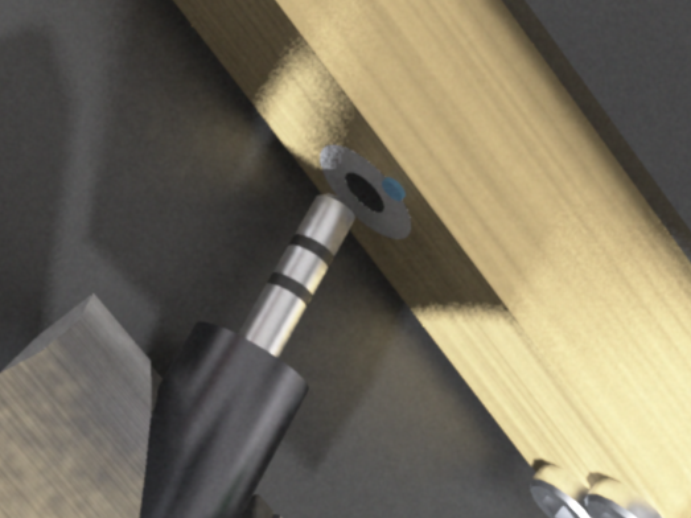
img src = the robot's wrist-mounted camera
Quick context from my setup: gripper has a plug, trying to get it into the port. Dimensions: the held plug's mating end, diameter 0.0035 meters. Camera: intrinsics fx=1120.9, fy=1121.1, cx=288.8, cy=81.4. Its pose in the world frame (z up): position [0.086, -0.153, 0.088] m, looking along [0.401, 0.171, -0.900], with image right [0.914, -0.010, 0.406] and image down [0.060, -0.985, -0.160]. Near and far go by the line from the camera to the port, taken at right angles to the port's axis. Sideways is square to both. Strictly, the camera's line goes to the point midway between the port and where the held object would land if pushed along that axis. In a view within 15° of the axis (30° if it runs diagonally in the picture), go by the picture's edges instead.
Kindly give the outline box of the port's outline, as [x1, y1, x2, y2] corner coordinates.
[345, 171, 384, 212]

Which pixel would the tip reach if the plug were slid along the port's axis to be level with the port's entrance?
(352, 189)

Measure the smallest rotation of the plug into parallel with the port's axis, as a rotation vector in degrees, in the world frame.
[2, -2, -16]

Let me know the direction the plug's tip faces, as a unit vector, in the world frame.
[0.56, 0.83, -0.05]

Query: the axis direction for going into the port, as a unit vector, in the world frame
[0.76, 0.65, 0.00]

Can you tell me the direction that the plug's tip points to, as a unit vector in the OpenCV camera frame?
[0.48, -0.78, 0.41]

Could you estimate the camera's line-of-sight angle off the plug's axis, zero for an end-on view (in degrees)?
70°

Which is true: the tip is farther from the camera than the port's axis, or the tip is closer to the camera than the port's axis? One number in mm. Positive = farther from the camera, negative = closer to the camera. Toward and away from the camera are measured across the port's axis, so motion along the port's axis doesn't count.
1.3

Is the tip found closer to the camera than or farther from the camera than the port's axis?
farther

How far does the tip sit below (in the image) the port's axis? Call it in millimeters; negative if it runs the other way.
-0.8

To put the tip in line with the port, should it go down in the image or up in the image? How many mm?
down, 0.8 mm

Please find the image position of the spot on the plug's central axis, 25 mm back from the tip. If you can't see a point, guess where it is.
(174, 494)

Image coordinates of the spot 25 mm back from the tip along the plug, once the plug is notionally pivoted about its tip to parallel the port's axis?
(99, 429)

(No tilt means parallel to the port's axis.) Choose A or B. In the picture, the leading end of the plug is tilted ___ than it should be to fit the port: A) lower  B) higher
B

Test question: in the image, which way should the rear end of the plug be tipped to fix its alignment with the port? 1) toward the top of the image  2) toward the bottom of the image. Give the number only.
1

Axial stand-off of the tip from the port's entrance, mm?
1.7 mm

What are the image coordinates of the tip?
(338, 202)

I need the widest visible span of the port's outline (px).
52 px

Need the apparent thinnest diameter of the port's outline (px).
21 px
